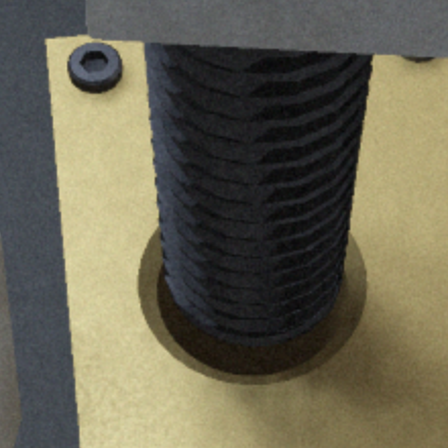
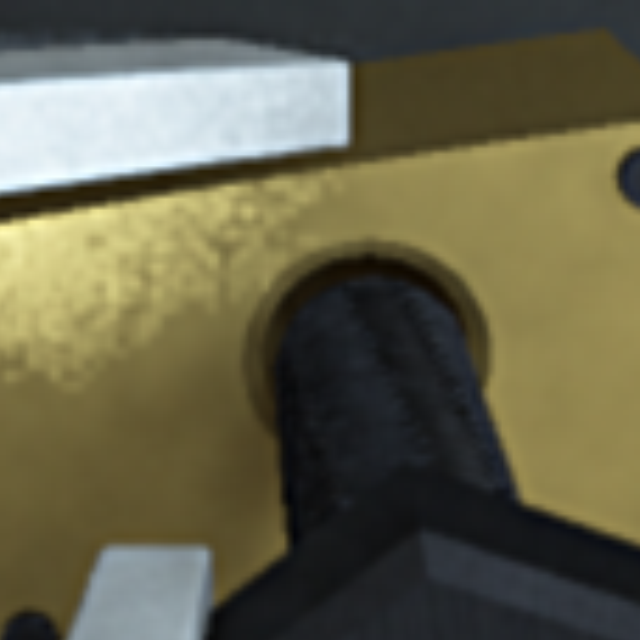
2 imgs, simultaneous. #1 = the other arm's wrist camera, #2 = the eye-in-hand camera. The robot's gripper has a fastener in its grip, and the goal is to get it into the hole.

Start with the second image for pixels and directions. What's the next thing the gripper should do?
It's lined up and straight, so push it straight in.
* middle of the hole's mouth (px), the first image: (252, 280)
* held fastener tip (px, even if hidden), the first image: (253, 269)
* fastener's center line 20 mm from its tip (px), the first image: (256, 170)
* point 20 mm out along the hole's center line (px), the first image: (255, 183)
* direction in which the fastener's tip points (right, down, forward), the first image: [-0.04, 0.46, 0.88]
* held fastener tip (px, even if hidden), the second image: (370, 367)
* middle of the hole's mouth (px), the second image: (367, 360)
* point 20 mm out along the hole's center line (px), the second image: (381, 426)
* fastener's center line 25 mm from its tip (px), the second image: (388, 454)
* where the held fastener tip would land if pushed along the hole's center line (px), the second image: (369, 361)
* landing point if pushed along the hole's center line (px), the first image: (253, 279)
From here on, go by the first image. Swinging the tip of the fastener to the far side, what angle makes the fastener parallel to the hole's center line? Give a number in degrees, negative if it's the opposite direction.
0
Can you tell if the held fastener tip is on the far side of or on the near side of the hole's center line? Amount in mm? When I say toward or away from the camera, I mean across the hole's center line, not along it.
far side, 0.2 mm
